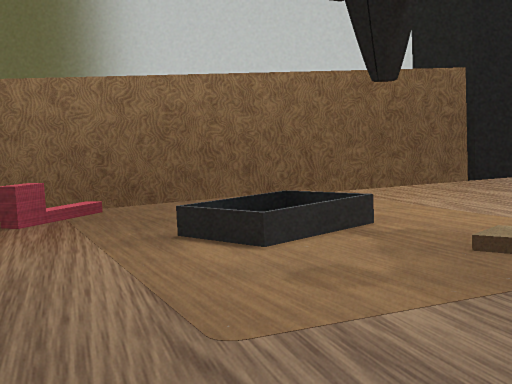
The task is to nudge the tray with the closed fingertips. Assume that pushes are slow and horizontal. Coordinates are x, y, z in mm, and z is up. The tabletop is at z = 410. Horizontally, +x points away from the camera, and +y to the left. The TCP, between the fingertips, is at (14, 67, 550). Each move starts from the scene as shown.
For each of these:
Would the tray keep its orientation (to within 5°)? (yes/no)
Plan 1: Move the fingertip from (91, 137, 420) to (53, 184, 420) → no
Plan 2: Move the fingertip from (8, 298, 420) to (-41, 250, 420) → no
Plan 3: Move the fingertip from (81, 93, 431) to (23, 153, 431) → yes
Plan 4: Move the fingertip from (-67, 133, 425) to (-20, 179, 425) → no
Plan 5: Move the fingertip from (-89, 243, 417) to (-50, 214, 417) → yes
